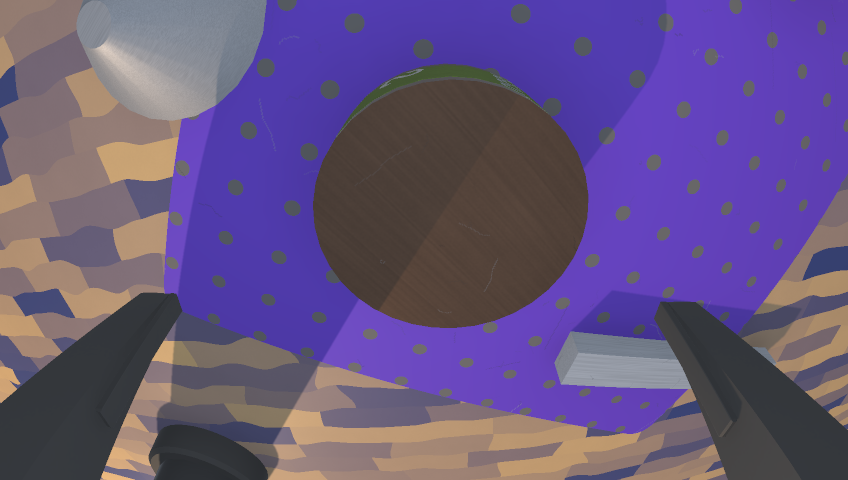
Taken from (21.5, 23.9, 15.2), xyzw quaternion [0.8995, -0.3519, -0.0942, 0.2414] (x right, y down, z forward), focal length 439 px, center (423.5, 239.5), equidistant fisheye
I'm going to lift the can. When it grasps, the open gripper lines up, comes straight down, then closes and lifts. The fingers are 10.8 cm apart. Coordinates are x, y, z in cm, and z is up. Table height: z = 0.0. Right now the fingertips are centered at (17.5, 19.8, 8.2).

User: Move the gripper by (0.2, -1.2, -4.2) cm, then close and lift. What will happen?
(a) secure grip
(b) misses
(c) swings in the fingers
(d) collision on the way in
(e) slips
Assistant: b

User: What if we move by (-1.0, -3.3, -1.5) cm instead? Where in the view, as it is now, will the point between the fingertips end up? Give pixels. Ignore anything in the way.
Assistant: (472, 363)

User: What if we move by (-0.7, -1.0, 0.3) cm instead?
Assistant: (428, 365)
